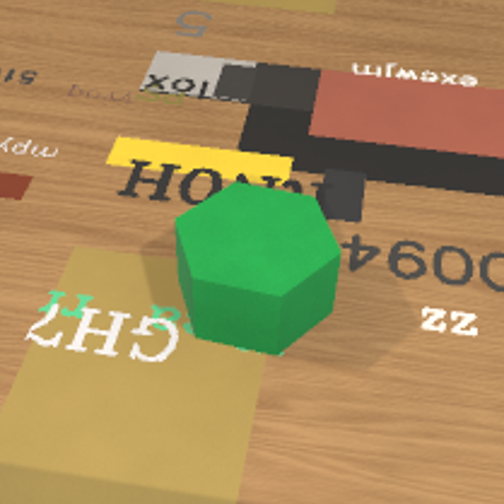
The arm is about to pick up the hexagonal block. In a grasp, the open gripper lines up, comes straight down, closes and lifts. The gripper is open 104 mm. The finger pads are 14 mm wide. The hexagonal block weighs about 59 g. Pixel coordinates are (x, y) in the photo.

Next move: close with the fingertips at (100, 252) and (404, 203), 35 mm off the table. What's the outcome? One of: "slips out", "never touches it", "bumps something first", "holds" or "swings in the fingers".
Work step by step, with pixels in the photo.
Way in: clear.
Between the pads: nothing. They close 5 mm short of it.
Answer: never touches it
